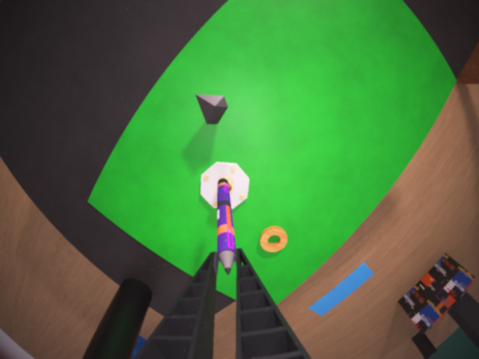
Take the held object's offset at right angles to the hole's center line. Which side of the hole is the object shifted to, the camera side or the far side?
The camera side, 14.5 mm.
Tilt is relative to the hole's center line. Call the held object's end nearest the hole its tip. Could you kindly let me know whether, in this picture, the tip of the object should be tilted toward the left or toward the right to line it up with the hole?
The tip should be tilted toward the right.
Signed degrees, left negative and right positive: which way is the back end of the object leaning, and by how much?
+3°
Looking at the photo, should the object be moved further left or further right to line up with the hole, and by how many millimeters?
Further right, 3.8 mm
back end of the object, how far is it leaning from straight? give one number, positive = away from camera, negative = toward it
+6°
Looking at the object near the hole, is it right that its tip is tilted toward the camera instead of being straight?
Yes
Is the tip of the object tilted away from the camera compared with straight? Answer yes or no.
no
